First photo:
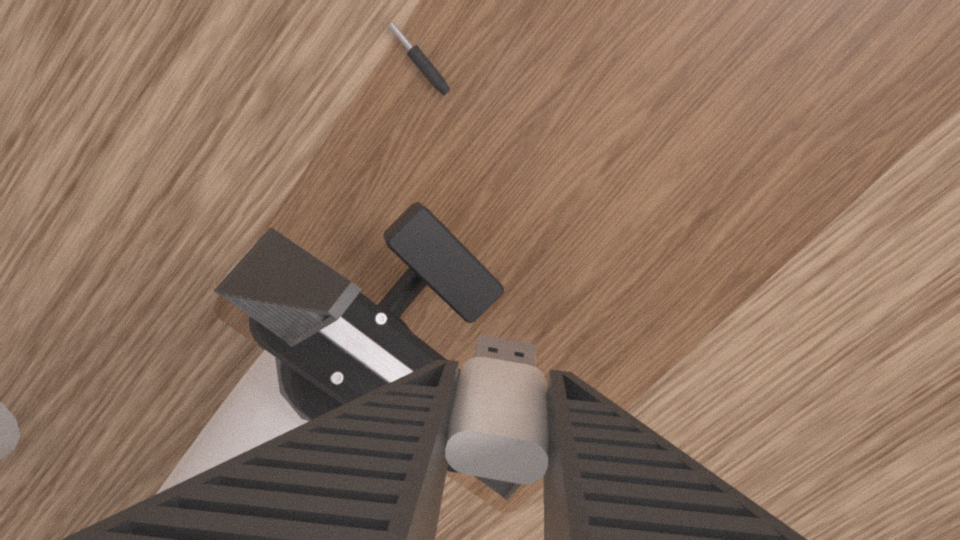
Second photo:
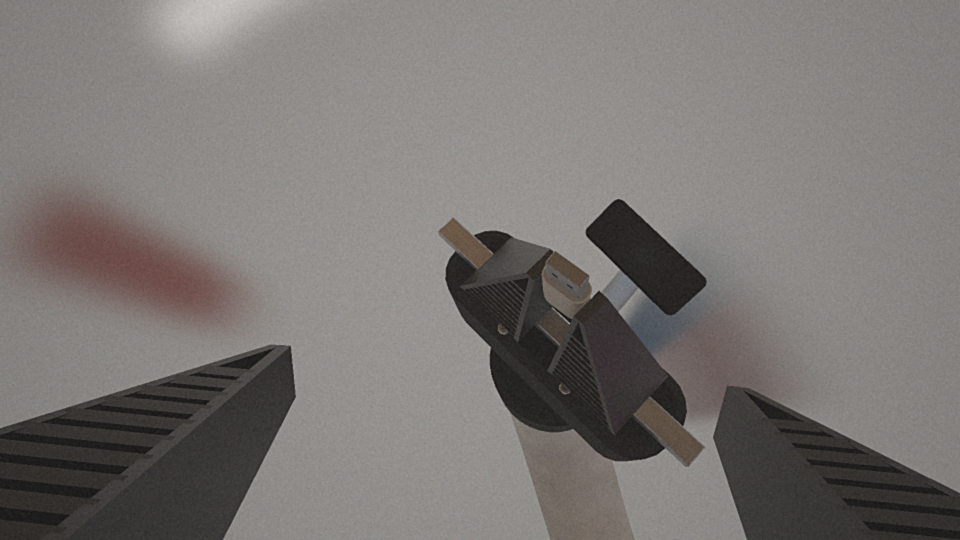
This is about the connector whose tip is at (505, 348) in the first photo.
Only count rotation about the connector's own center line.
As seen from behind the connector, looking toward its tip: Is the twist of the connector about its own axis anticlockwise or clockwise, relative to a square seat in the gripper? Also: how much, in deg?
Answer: 5° clockwise

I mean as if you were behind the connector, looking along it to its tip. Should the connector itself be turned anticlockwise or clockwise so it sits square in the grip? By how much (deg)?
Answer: 5° anticlockwise

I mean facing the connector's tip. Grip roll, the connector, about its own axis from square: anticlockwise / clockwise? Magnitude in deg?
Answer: 5° anticlockwise
